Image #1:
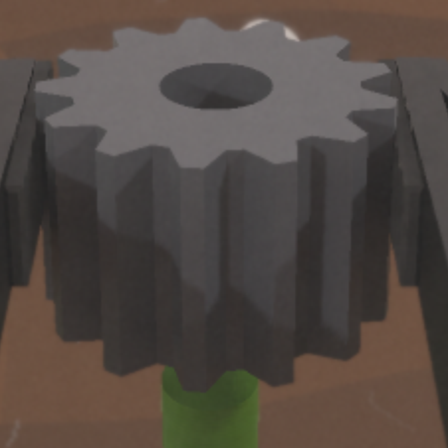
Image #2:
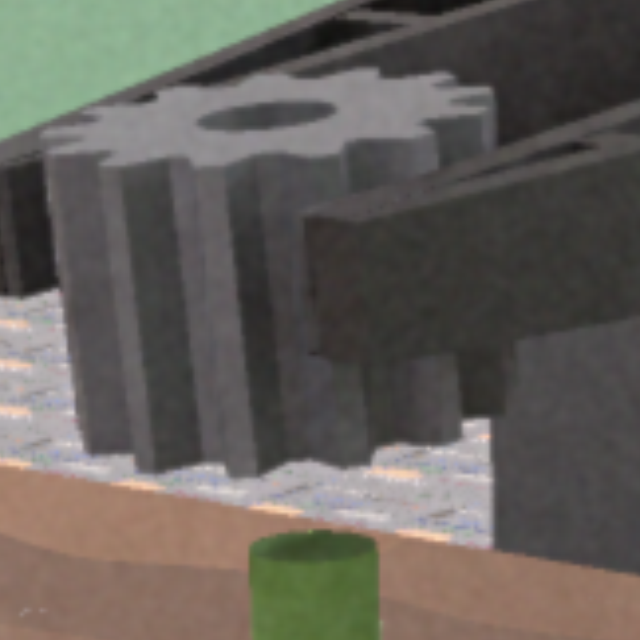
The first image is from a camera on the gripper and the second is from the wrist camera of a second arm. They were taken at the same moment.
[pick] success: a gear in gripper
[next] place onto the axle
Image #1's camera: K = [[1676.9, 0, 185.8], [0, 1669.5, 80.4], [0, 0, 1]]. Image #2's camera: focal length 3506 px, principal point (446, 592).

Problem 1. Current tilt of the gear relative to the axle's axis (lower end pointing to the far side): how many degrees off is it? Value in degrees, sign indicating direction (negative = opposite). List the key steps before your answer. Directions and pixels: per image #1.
Lower end at (217, 293)
10 mm back along its center line: (216, 174)
If it were straight, that would be at (216, 181)
The difference has a component of 7.0 px to the far side
At about 7.57 px/mm, that's 7.0 / 7.57 = 0.9 mm
Its upper end leans asin(0.9 / 10) = 5° that way, so its lower end points to the near side
=> -5
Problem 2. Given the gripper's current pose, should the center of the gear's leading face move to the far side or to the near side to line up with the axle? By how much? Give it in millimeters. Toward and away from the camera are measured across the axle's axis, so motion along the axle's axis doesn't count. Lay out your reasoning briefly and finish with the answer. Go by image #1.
Image #1: lower end at (217, 293), axle at (209, 378)
Image #2: lower end at (298, 411), axle at (313, 546)
Let g be the gap along the axis, d the offset away from image #1's camera, and s the offset to the right in image #1
s ≈ 0.6 mm
In image #1 it looks 6.2 mm out along the axis: 0.77 g + 0.64 d = 6.2
In image #2 it looks 7.7 mm out along the axis: 0.97 g - 0.17 d + 0.19 s = 7.7
Solving: g = 7.9 mm, d = 0.2 mm
=> 0.2 mm to the near side
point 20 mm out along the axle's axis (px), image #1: (207, 158)
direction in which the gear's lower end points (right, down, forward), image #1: [0.01, 0.91, 0.41]
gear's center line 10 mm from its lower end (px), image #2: (280, 240)
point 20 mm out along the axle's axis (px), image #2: (301, 200)
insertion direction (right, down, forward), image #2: [0.02, 0.96, 0.26]
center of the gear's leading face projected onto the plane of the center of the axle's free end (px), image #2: (303, 545)
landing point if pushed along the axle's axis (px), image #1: (217, 376)
